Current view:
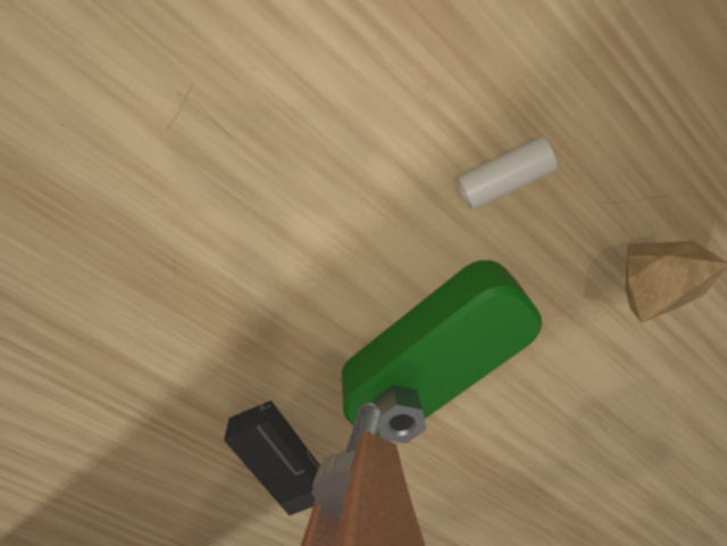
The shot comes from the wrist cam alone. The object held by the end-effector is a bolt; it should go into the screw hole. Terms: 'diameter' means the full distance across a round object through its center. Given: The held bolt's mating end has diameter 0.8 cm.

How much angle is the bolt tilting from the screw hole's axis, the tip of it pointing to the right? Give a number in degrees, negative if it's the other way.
15
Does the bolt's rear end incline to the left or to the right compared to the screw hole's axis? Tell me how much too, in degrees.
15° left
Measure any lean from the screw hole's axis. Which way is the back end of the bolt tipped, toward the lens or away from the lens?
Toward the lens
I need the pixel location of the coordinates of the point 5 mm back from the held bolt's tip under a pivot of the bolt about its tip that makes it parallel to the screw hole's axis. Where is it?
[371, 422]
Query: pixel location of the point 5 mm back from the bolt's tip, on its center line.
[367, 421]
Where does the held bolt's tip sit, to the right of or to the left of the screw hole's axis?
left
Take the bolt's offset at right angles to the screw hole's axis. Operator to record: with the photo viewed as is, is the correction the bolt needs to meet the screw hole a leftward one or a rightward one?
Rightward
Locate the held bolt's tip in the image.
[370, 412]
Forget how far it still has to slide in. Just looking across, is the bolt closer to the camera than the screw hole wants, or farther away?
closer
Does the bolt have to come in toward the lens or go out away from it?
out
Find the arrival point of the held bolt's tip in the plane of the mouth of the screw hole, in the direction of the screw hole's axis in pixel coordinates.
[369, 404]
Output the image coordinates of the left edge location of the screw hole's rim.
[390, 426]
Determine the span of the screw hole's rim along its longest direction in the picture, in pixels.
23
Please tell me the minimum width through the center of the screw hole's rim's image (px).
17
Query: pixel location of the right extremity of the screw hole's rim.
[413, 423]
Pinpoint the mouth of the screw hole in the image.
[401, 424]
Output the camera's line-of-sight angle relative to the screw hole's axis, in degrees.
46
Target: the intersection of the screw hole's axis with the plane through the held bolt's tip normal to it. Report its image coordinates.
[402, 432]
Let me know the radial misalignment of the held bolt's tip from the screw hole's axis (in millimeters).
16
